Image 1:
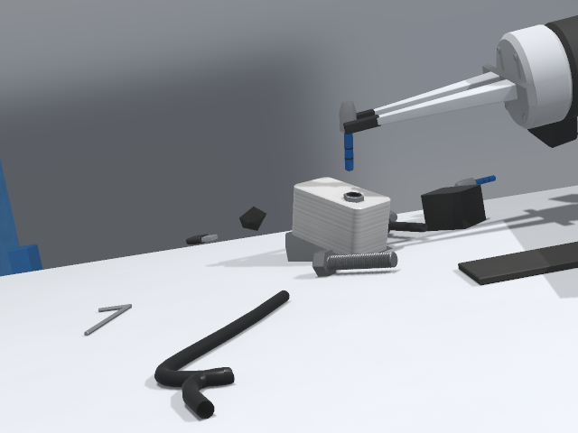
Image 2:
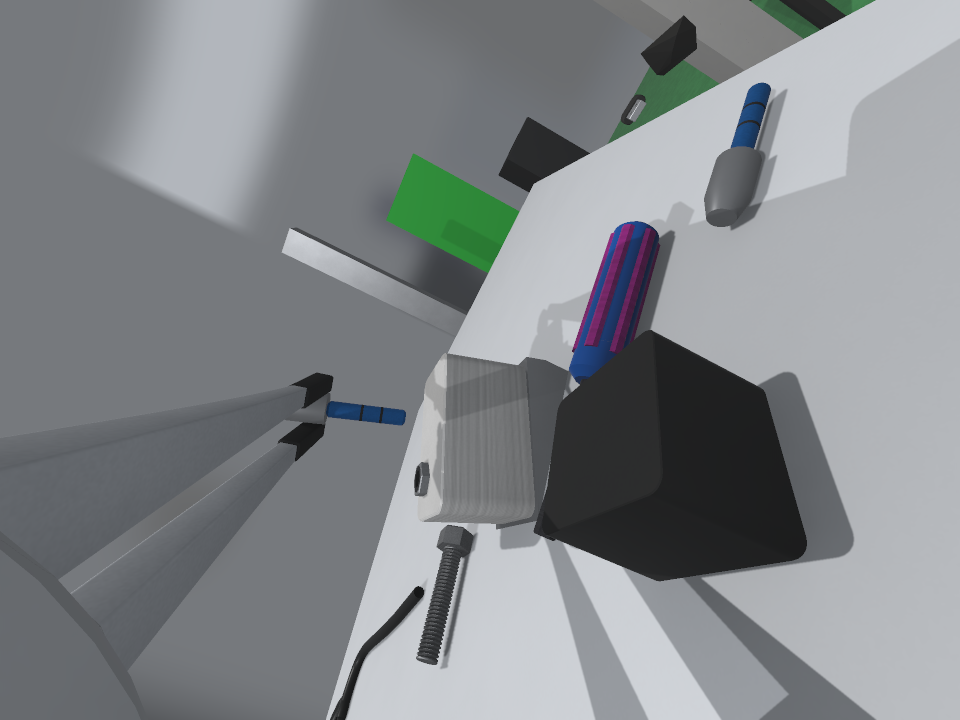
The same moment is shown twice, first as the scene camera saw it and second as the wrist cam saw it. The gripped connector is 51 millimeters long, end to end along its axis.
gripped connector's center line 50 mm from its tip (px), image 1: (347,102)
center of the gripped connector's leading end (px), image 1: (349,170)
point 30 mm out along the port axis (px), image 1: (356,153)
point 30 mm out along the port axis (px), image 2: (343,474)
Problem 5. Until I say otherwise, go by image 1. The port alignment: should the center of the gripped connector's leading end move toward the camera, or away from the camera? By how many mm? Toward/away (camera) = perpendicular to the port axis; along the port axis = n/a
toward, 26 mm
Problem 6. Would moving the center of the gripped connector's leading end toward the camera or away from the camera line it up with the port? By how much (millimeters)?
toward, 26 mm
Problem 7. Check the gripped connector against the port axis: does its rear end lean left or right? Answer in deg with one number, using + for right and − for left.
-5.0
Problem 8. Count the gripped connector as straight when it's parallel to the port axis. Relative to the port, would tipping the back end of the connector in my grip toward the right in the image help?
Yes
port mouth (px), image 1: (353,194)
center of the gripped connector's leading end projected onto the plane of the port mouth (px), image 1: (348,183)
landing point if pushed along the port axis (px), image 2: (429,420)
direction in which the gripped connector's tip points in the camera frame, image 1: [0.06, 0.93, 0.37]
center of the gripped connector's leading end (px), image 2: (405,418)
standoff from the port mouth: 10 mm
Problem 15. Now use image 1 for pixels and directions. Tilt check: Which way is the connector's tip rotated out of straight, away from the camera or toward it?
The tip is rotated 2.3° away from the camera.
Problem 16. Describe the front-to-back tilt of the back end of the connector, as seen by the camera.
Leaning toward the camera
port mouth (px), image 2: (417,479)
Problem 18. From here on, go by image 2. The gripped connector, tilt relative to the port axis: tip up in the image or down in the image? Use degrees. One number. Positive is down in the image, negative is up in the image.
0.8
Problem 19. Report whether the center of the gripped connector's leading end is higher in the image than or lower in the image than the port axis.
higher
